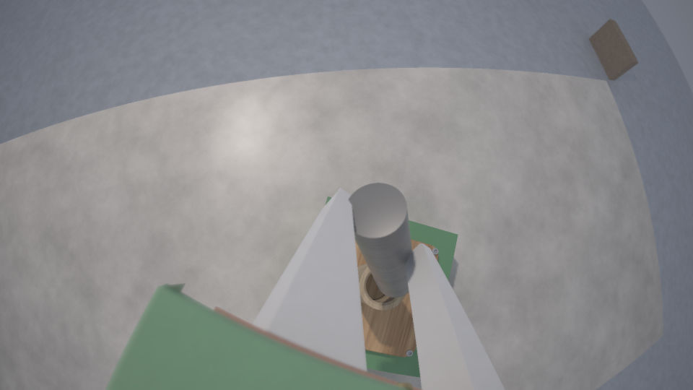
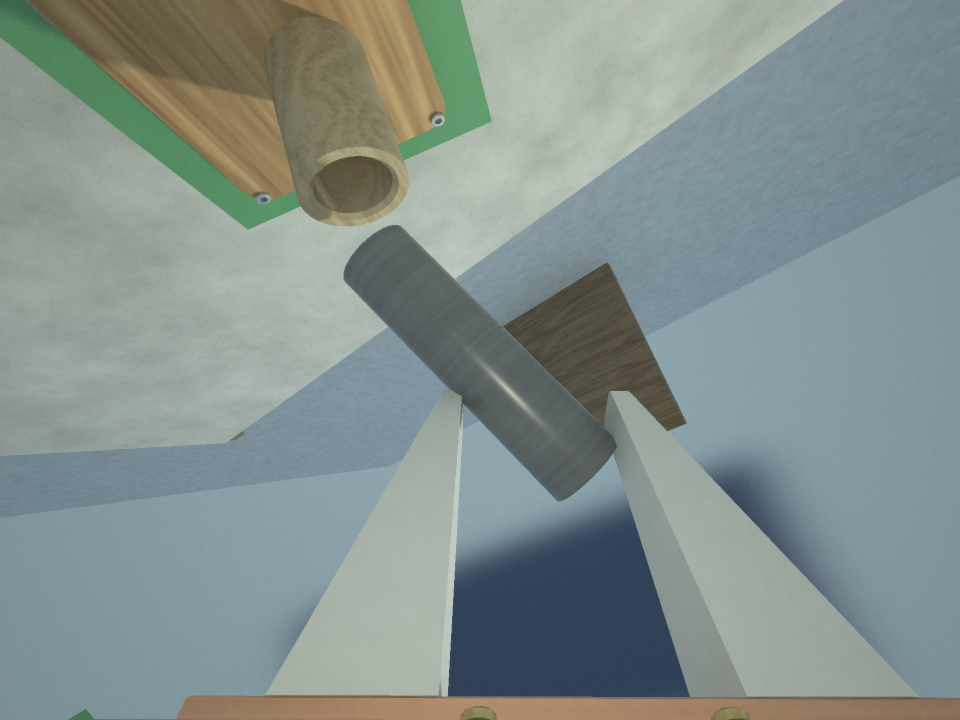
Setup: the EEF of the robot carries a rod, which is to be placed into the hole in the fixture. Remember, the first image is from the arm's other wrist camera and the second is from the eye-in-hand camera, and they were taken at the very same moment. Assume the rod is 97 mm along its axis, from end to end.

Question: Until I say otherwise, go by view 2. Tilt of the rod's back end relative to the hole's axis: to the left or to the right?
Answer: right
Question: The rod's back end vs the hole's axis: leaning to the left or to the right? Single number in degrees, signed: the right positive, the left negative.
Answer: +26.2
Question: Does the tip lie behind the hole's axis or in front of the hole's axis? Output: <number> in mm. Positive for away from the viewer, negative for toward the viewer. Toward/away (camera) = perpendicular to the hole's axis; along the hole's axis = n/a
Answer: +6.0
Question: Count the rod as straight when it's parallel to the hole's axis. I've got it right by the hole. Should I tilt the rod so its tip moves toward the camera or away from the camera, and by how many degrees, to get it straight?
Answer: Tip away from the camera, 7.0°
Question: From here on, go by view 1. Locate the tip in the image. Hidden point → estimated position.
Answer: (395, 279)
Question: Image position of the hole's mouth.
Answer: (383, 285)
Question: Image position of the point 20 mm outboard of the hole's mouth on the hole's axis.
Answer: (390, 286)
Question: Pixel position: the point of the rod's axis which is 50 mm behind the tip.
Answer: (387, 251)
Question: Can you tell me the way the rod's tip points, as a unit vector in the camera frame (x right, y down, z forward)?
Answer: [0.22, 0.53, 0.82]
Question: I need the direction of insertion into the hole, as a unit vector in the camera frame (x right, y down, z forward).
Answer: [-0.12, 0.24, 0.96]
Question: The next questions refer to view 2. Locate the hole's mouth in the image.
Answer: (355, 190)
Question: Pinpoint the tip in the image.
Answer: (374, 255)
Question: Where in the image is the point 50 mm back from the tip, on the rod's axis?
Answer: (480, 362)
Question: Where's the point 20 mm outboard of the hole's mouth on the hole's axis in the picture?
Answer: (369, 239)
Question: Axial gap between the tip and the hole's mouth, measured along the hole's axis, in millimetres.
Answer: 22.5 mm
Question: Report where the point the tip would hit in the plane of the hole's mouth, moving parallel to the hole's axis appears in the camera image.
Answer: (358, 202)
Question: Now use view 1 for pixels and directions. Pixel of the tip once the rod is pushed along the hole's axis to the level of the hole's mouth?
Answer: (387, 278)
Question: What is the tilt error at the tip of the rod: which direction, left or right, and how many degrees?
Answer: Right, 19.0°
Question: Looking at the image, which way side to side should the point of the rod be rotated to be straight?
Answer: Left
